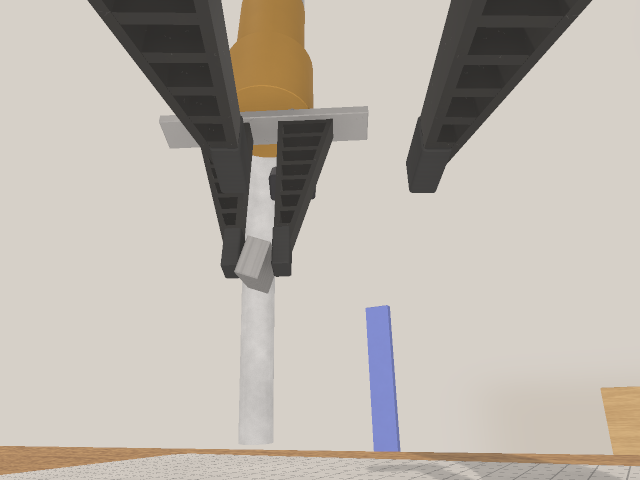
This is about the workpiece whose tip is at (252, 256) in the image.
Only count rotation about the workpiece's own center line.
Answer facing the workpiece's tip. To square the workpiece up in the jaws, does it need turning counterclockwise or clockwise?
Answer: Counterclockwise

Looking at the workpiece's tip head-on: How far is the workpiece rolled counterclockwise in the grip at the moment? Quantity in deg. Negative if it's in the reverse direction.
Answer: -19

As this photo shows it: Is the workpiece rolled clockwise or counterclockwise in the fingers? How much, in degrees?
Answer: 19 degrees clockwise

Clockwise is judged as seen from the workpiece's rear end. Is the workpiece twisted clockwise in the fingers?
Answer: No
